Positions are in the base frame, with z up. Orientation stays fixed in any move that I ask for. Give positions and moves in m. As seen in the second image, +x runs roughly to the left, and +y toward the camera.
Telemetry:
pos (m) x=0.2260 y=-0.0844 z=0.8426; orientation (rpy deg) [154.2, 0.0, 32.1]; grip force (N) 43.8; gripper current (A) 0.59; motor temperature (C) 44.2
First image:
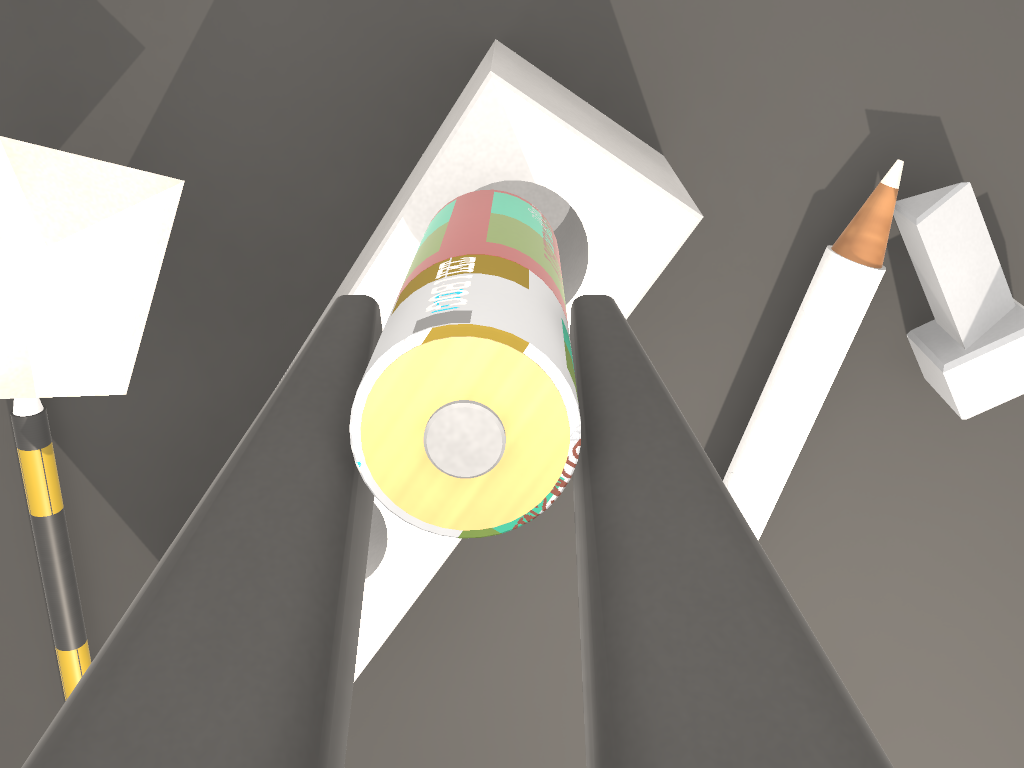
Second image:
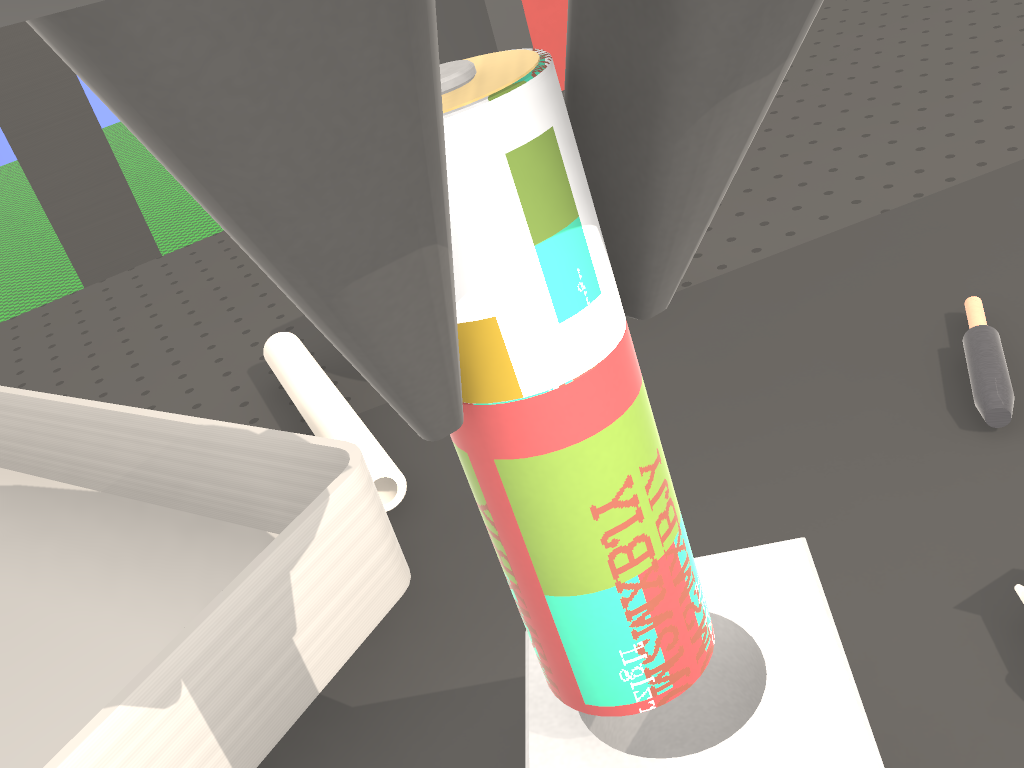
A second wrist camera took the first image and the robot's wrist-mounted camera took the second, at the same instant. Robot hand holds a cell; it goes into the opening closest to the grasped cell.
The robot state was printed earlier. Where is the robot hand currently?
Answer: x=0.2260 y=-0.0844 z=0.8426
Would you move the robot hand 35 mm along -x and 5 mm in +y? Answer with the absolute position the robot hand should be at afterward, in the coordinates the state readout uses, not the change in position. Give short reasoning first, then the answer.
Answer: Now at x=0.2260 y=-0.0844 z=0.8426
Move by x=-0.0350 y=0.0050 z=0.0000
x: 0.2260 - 0.0350 = 0.1910
y: -0.0844 + 0.0050 = -0.0794
z: 0.8426 + 0.0000 = 0.8426
=> x=0.1910 y=-0.0794 z=0.8426
